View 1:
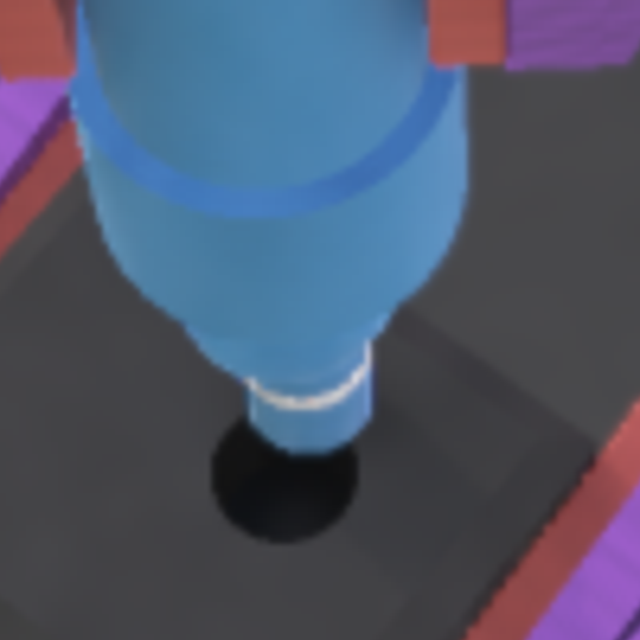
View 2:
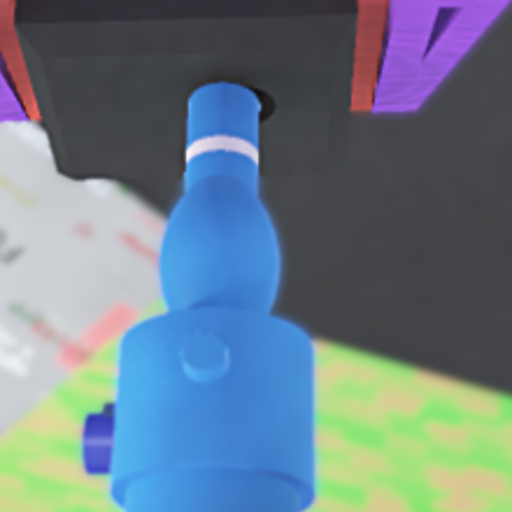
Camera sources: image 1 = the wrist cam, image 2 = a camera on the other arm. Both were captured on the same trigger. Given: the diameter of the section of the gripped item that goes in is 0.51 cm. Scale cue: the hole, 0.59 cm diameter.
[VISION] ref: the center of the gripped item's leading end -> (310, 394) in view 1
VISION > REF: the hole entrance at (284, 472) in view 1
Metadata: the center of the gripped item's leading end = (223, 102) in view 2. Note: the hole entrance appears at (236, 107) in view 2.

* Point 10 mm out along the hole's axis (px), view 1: (270, 384)
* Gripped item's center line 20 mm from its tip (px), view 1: (280, 170)
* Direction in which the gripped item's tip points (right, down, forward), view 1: [0.01, 0.39, 0.92]
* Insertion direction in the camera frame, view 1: [0.00, 0.35, 0.94]
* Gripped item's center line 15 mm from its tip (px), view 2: (218, 286)
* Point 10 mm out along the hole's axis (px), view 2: (239, 225)
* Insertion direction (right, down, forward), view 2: [-0.02, -0.88, 0.47]
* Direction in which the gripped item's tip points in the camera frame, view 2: [0.01, -0.87, 0.50]
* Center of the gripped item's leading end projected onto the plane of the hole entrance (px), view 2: (223, 86)
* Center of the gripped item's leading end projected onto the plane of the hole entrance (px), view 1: (311, 405)
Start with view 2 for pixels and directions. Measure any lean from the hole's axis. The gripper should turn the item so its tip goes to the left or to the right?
So the tip goes to the left.
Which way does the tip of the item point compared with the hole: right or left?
Right
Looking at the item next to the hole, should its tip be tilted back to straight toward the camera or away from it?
Its tip should be tilted back toward the camera.
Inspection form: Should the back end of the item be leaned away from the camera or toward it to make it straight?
The back end should be leaned 2° away from the camera.
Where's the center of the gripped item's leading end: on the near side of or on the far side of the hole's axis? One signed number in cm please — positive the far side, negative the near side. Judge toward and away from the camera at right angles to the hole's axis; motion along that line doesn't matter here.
-0.28
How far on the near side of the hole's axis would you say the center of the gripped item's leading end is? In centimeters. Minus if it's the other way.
0.28
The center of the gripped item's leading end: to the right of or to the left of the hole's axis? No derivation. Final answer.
Left
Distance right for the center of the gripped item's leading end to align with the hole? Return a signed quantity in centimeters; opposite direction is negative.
0.10
